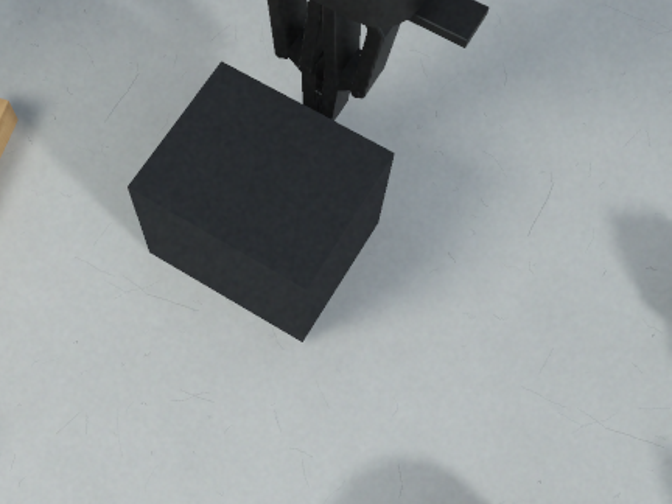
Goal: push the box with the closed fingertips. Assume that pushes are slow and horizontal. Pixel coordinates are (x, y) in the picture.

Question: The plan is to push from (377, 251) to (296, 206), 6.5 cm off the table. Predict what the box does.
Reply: It slides along with almost no turn.
